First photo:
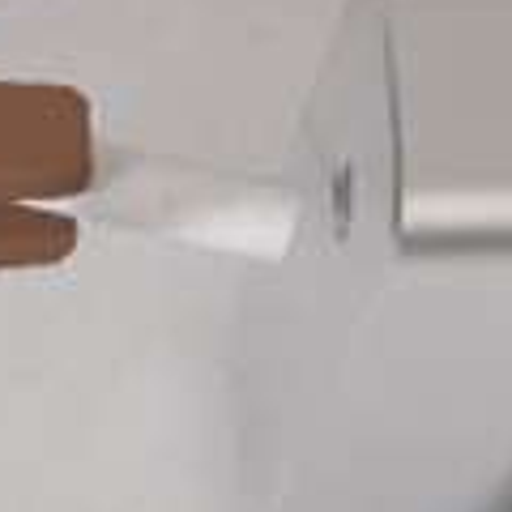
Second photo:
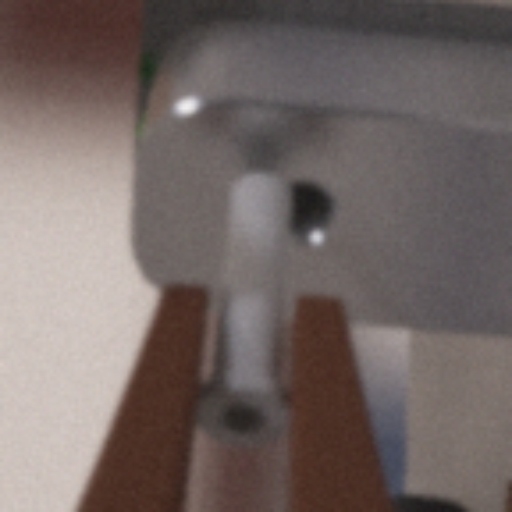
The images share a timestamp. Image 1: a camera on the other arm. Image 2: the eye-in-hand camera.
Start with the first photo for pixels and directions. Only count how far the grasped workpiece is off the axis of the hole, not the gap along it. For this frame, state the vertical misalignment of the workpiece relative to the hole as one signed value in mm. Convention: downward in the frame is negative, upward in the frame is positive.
-2.3 mm
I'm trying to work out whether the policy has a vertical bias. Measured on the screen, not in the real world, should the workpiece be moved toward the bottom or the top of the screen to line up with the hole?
Top
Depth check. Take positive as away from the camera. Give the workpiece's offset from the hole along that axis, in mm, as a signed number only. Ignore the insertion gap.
-6.3
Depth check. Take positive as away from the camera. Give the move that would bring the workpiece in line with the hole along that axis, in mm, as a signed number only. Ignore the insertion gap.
+6.3
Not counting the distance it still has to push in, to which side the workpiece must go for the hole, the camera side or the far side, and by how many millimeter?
To the far side, 6.3 mm.
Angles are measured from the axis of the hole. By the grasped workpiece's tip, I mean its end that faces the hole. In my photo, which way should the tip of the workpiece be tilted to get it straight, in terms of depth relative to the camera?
Away from the camera
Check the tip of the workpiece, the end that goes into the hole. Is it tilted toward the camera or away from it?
Toward the camera
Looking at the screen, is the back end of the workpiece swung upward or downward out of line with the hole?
upward
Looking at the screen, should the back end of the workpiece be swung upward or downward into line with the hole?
downward
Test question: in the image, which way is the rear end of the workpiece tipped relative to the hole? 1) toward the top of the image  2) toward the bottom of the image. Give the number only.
1
